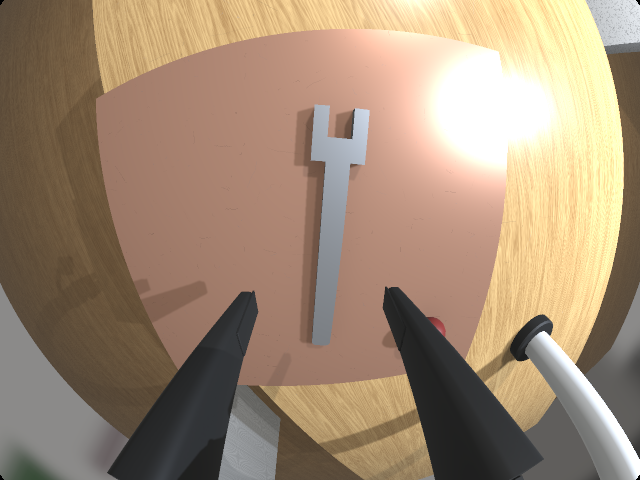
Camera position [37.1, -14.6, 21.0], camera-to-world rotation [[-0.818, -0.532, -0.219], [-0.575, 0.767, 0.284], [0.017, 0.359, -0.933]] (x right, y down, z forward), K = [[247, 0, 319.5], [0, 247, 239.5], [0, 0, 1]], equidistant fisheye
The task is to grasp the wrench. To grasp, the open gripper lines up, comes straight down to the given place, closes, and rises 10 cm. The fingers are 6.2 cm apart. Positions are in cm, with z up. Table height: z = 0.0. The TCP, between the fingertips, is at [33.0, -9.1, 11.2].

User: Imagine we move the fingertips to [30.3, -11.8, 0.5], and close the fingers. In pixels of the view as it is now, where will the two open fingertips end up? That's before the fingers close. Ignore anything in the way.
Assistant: [326, 222] and [395, 220]

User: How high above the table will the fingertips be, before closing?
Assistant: 0.5 cm

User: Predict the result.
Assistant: A finger hits the wrench on the way in.
